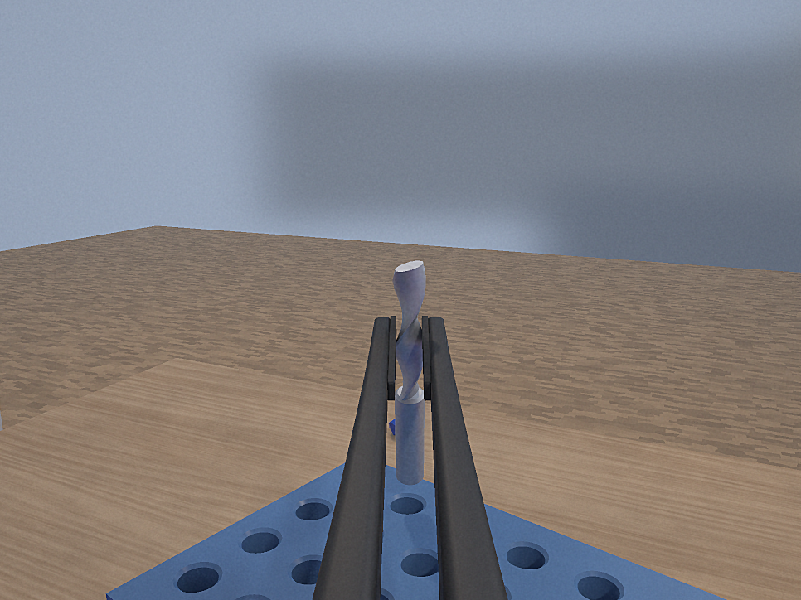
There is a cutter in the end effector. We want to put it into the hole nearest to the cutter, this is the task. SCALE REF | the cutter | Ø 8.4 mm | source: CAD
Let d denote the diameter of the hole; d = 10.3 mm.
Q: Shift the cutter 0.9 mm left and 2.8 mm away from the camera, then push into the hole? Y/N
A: No. Tilt the cutter's top 17° away from the camera, pivoting on its lower end. Then make that move, and push it straight in.
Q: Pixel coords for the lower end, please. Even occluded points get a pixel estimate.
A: [409, 476]
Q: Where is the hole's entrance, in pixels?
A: [406, 503]
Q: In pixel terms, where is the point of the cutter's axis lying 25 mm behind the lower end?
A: [409, 412]
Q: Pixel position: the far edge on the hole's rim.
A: [406, 494]
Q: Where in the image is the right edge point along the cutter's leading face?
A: [420, 476]
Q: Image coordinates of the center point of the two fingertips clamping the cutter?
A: [409, 323]
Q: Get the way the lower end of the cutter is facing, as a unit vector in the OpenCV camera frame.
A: [0.01, 0.87, 0.49]
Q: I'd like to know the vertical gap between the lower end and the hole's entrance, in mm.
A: 10.6
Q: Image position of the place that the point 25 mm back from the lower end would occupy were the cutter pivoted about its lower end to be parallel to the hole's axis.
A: [410, 398]
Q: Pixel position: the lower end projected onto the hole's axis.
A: [407, 472]
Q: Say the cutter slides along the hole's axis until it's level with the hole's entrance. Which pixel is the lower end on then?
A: [409, 508]
